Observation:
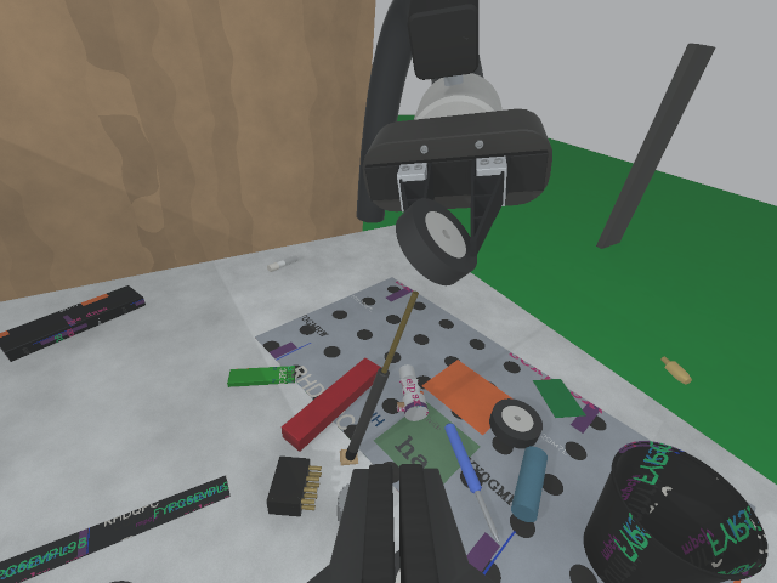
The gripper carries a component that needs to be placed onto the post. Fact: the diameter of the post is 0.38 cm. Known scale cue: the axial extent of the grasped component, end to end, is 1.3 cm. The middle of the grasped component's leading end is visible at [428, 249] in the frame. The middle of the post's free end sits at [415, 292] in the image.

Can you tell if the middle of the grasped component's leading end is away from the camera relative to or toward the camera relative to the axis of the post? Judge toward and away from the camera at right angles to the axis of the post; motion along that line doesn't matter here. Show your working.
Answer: Leading end at [428, 249], post at [415, 292]
Gap along the axis ≈ 31.8 mm
Pushed straight on, it lands at [408, 300]
Its miss has a component of 9.8 px toward the camera
Scale that way ≈ 0.91 px/mm
Offset = 9.8 / 0.91 = 10.8 mm
Answer: toward
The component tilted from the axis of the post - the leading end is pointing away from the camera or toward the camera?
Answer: away
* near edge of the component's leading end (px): [415, 270]
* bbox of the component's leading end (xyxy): [394, 214, 458, 286]
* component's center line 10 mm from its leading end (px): [442, 237]
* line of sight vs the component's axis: 61°
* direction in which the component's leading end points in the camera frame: [-0.61, 0.48, 0.63]
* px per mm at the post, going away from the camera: 0.9
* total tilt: 27°
